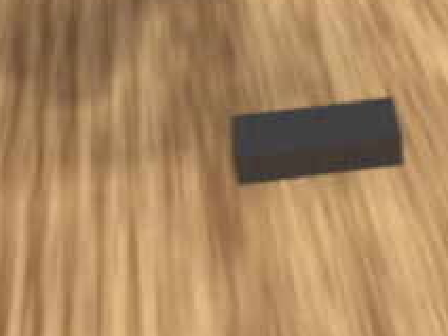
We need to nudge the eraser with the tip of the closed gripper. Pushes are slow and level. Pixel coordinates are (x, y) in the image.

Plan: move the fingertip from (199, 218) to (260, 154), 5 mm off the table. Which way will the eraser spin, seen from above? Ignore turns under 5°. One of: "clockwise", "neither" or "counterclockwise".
clockwise
